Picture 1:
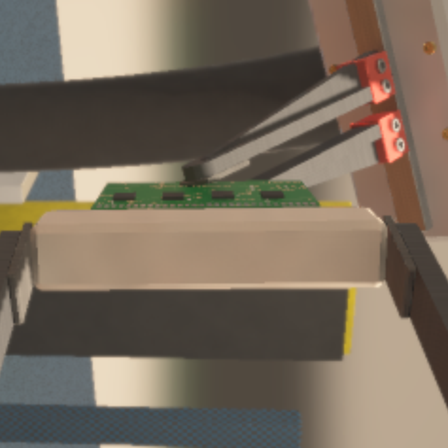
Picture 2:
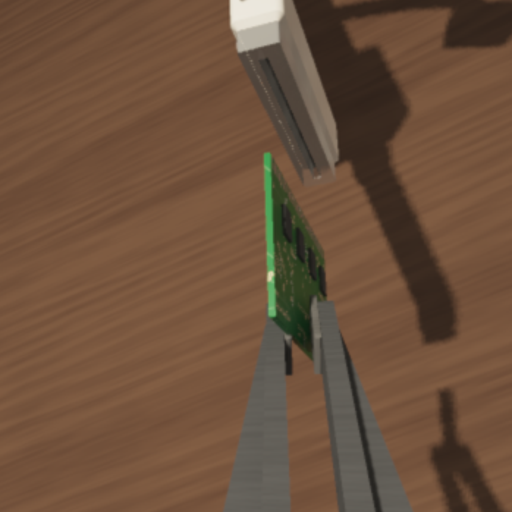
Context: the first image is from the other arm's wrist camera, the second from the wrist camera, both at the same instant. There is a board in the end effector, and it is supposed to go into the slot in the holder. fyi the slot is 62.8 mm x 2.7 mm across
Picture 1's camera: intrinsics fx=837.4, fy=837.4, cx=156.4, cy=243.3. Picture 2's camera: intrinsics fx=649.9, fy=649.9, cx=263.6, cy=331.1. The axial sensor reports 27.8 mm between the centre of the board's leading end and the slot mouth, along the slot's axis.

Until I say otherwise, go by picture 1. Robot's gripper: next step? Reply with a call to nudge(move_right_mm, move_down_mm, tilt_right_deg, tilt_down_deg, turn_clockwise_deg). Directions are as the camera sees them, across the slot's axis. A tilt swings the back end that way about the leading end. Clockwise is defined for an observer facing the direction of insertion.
nudge(-0.3, 0.0, 0, 0, 0)

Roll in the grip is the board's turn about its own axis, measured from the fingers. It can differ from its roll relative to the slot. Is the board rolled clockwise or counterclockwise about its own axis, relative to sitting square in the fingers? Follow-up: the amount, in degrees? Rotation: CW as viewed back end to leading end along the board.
15 deg counterclockwise
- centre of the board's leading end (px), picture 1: (205, 209)
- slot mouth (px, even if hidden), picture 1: (205, 232)
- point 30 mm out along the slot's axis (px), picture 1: (204, 207)
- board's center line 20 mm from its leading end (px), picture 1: (204, 196)
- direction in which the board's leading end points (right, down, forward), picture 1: [-0.04, 0.23, -0.97]
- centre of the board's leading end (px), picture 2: (298, 208)
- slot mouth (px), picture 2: (294, 127)
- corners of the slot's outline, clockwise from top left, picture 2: (258, 60), (268, 57), (321, 177), (313, 179)
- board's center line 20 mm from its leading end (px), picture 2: (301, 272)
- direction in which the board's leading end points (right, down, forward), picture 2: [-0.03, -0.95, 0.30]
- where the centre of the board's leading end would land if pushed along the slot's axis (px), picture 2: (294, 126)
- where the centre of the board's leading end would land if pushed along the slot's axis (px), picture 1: (206, 232)
